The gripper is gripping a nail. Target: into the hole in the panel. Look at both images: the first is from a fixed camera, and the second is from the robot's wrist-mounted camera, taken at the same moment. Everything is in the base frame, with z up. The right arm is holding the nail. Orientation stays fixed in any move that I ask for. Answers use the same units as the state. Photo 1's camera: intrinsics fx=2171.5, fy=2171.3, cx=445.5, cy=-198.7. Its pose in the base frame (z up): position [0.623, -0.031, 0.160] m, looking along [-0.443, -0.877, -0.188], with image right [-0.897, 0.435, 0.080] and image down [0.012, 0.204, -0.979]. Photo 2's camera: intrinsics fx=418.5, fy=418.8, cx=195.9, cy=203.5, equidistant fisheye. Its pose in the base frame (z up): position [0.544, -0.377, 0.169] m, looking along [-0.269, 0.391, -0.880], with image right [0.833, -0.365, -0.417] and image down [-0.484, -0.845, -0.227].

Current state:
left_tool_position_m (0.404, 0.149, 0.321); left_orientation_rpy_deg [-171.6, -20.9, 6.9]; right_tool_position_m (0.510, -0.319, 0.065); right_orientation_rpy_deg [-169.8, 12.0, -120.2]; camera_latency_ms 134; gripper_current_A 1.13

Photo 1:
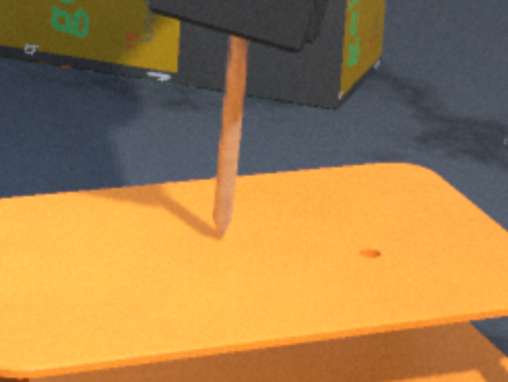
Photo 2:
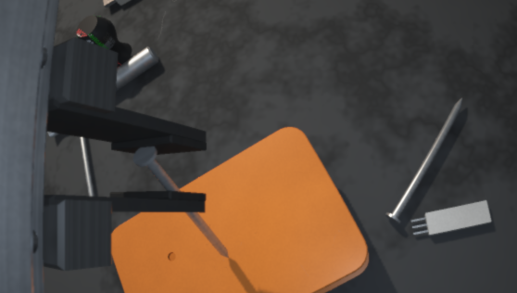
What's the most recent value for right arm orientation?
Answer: [-169.8, 12.0, -120.2]

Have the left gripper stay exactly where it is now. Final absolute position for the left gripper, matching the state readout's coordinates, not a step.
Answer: (0.404, 0.149, 0.321)

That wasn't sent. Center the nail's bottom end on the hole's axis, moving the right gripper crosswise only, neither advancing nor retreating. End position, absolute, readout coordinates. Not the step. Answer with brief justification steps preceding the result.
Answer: Now at (0.510, -0.319, 0.065)
Move by (-0.021, 0.011, 0.000)
x: 0.510 - 0.021 = 0.489
y: -0.319 + 0.011 = -0.308
z: 0.065 + 0.000 = 0.065
Final answer: (0.489, -0.308, 0.065)
